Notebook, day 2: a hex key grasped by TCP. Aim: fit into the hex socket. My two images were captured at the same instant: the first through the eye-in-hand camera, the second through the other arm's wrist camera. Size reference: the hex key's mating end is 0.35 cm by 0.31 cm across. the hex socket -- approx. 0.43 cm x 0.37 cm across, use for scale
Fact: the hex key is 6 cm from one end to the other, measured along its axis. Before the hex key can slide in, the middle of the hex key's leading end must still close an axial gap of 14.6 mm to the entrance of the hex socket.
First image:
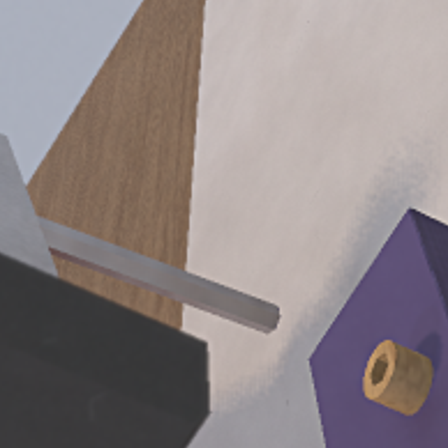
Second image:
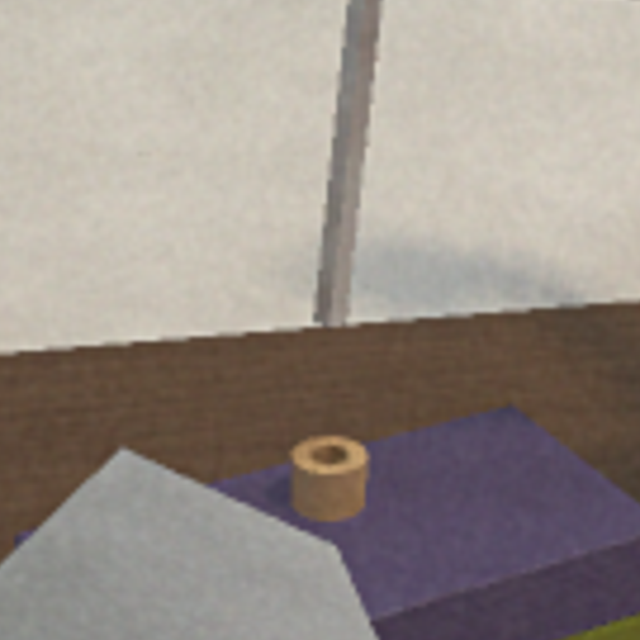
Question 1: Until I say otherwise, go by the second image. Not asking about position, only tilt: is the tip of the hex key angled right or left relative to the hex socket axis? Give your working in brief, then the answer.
Tip at (329, 321)
30 mm back along its center line: (362, 23)
If it were straight, that would be at (341, 22)
The difference has a component of 21.6 px right
At about 11.2 px/mm, that's 21.6 / 11.2 = 1.9 mm
Its tail end leans asin(1.9 / 30) = 4° that way, so its tip points left
Final answer: left
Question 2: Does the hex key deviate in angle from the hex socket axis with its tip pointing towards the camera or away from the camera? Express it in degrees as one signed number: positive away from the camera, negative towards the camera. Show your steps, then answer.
Tip at (329, 321)
30 mm back along its center line: (362, 23)
If it were straight, that would be at (341, 22)
The difference has a component of 0.2 px away from the camera
At about 3.71 px/mm, that's 0.2 / 3.71 = 0.1 mm
Its tail end leans asin(0.1 / 30) = 0° that way
Final answer: 0
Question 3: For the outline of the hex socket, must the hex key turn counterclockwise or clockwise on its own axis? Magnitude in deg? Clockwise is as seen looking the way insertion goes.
Hard to tell from this view: probably between 13° clockwise and 17° counterclockwise. A closer look or another angle would help.
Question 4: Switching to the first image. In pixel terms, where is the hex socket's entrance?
(379, 369)
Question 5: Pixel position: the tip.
(274, 320)
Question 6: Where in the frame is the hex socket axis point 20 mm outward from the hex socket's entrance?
(235, 305)
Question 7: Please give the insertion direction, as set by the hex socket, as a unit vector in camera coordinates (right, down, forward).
[0.88, 0.44, 0.19]
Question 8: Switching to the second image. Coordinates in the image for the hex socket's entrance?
(329, 455)
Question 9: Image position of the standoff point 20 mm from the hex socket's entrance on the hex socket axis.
(336, 269)
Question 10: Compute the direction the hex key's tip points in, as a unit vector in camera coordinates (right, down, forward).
[-0.14, 0.91, 0.38]
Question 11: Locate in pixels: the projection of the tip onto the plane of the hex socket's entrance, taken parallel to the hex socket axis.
(324, 456)
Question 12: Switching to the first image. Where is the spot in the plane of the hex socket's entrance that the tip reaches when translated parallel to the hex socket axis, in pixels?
(378, 366)
